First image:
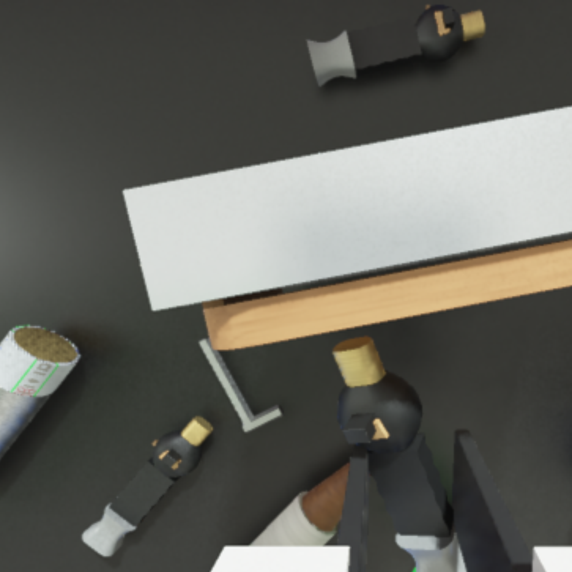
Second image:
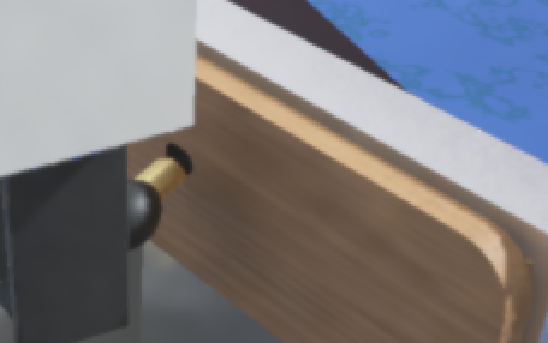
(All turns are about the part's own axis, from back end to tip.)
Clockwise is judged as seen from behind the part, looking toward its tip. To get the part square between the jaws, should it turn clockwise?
Yes
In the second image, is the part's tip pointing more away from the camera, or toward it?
Away
